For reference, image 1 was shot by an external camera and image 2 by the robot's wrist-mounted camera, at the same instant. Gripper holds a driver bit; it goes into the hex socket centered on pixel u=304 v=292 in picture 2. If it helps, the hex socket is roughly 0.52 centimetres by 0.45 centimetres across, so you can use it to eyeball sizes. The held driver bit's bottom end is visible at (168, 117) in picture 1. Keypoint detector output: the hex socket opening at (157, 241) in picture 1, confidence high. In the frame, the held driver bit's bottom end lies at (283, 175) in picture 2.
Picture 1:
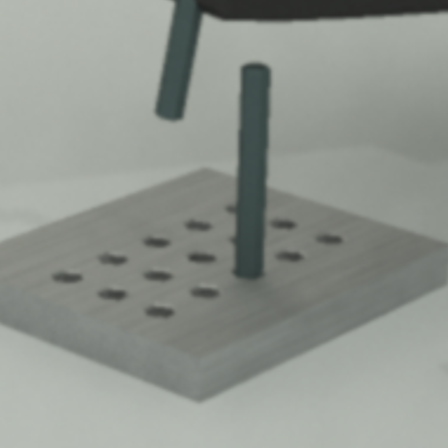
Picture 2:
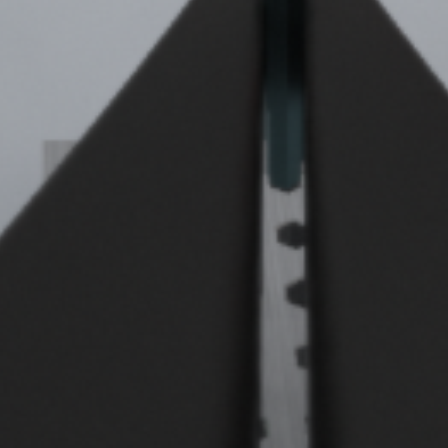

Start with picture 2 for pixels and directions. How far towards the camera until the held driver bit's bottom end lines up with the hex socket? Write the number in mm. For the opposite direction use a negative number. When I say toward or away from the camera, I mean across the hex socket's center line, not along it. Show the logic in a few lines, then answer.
Picture 2: bottom at (283, 175), hex socket at (304, 292)
Picture 1: bottom at (168, 117), hex socket at (157, 241)
Let g be the gap along the axis, d the offset away from picture 2's camera, and s the offset to the right in picture 2
s ≈ -4.3 mm
In picture 2 it looks 14.5 mm out along the axis: 0.59 g + 0.81 d + 0.02 s = 14.5
In picture 1 it looks 19.6 mm out along the axis: 0.93 g - 0.22 d + 0.29 s = 19.6
Solving: g = 22.8 mm, d = 1.4 mm
=> 1.4
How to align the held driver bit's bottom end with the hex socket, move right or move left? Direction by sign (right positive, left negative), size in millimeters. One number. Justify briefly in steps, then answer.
Bottom at (283, 175), hex socket at (304, 292)
Gap along the axis ≈ 22.7 mm
Pushed straight in, it lands at (273, 280)
Its miss has a component of 31.7 px left
Scale that way ≈ 7.35 px/mm
Offset = 31.7 / 7.35 = 4.3 mm
=> 4.3
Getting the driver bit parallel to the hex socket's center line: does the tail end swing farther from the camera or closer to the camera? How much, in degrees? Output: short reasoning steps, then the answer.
If it were straight, the driver bit would be seen about 41° from end-on
It's seen about 31° from end-on
Its tail end leans 41 - 31 = 10° closer to the camera, so its bottom points farther from the camera
=> 10° farther
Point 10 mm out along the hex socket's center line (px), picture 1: (158, 183)
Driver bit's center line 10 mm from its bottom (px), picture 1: (179, 56)
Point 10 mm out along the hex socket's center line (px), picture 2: (309, 249)
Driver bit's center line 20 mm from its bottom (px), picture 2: (283, 84)
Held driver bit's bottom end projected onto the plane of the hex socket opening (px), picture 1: (165, 251)
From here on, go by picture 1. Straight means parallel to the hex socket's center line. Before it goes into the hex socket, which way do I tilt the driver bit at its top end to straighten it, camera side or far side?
Camera side
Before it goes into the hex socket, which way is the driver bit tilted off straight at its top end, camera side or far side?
Far side
